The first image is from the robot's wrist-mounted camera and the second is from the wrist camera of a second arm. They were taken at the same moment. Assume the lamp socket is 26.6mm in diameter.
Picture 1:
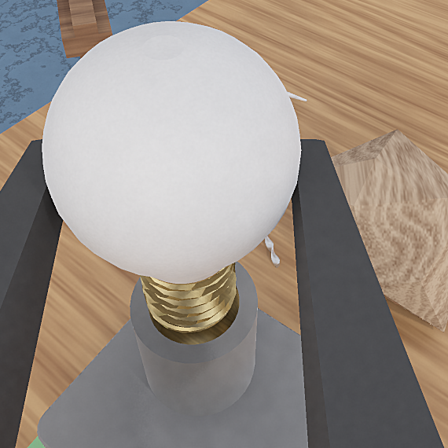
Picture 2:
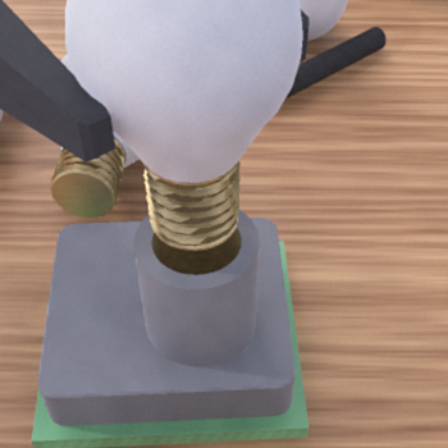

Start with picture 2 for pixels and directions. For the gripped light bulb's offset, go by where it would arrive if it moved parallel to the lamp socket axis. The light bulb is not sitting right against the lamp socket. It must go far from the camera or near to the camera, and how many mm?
Near to the camera, by 1 mm.
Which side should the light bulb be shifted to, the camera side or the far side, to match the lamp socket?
The camera side, 1 mm.
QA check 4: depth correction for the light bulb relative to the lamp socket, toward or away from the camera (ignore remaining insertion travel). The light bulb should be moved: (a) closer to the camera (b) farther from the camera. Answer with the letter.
a
